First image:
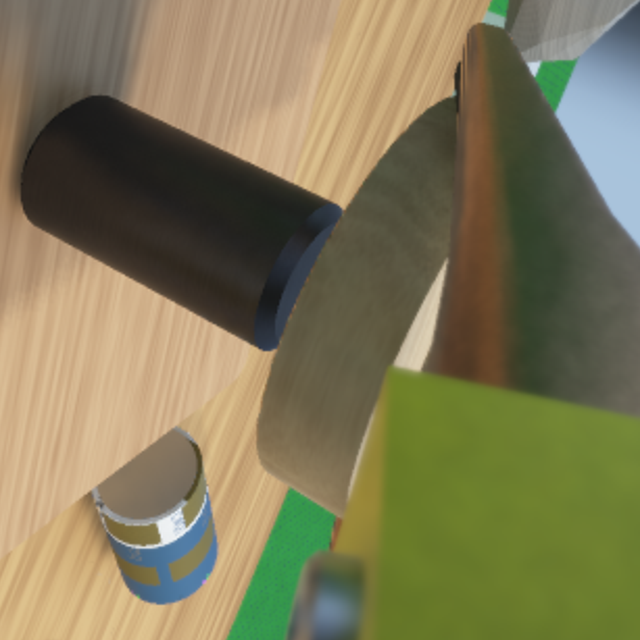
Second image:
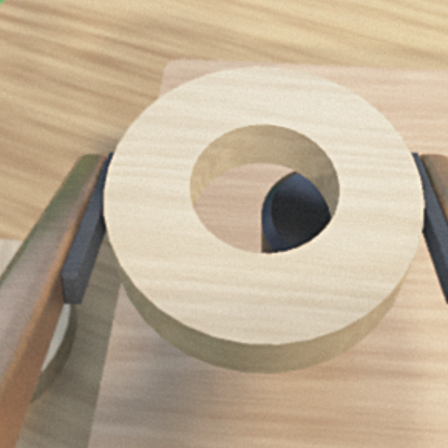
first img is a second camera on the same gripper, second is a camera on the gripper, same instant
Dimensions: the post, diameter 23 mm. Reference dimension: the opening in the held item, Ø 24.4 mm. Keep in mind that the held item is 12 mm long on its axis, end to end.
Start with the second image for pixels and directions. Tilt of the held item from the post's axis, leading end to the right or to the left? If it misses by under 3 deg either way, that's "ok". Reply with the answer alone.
ok
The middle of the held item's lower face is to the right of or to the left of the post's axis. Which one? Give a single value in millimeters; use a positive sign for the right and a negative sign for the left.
-10.4
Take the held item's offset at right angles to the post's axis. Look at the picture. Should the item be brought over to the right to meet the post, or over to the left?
right
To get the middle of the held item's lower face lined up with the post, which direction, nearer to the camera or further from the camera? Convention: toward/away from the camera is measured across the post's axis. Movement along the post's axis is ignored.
Further
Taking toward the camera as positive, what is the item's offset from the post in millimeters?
10.0 mm
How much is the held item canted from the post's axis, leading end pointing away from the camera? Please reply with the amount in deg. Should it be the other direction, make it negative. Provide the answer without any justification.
-1
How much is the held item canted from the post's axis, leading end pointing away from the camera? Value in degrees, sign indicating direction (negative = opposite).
-1
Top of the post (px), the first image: (314, 283)
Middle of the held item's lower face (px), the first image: (377, 281)
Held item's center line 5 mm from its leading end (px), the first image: (412, 299)
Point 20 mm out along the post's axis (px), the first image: (437, 346)
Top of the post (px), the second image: (319, 211)
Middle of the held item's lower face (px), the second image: (262, 221)
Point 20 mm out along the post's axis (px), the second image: (325, 153)
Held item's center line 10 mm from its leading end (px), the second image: (264, 190)
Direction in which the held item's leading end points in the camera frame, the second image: [-0.04, 0.68, 0.73]
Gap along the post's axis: 12.5 mm
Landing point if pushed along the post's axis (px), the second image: (262, 254)
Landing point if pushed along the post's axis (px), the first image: (295, 240)
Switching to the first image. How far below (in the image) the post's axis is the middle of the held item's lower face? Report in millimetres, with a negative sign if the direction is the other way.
-4.0
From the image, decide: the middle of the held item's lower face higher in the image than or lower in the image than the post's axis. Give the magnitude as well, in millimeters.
Higher, 4.0 mm
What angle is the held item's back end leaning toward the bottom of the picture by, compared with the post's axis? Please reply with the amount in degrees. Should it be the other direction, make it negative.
1
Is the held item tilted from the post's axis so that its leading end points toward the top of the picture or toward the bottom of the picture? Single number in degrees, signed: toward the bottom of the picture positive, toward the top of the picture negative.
-1
